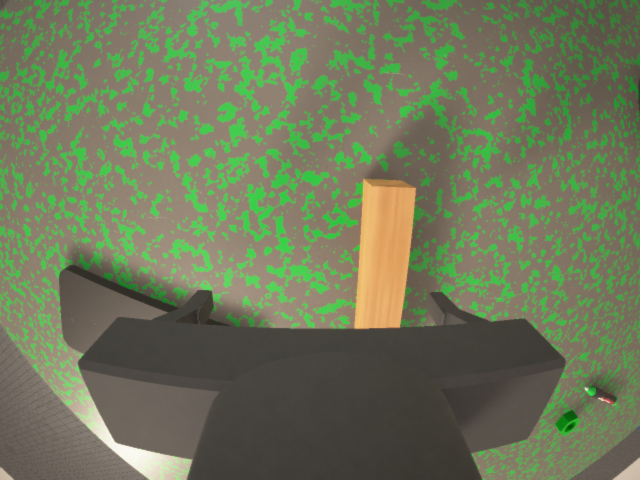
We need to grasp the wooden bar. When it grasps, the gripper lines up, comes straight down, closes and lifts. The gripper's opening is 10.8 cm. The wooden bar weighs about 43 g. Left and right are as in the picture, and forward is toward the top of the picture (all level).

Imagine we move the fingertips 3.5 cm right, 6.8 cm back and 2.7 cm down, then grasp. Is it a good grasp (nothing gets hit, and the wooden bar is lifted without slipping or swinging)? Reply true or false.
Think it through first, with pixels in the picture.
Open fingertips: (290, 370) and (447, 364)
Their height above the table: 1.1 cm
Way in: clear.
The fingers overlap it by 1.6 cm from their tips.
Width at the pads: 2.1 cm
Once gripped, the pads press on it head-on.
Weight: about 43 g
Center of mass: (379, 291), 6.0 cm horizontally from the middle of where it's gripped
The pads can hold that.
Answer: true

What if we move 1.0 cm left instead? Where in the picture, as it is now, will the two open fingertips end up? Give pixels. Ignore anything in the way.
(194, 298) and (408, 301)
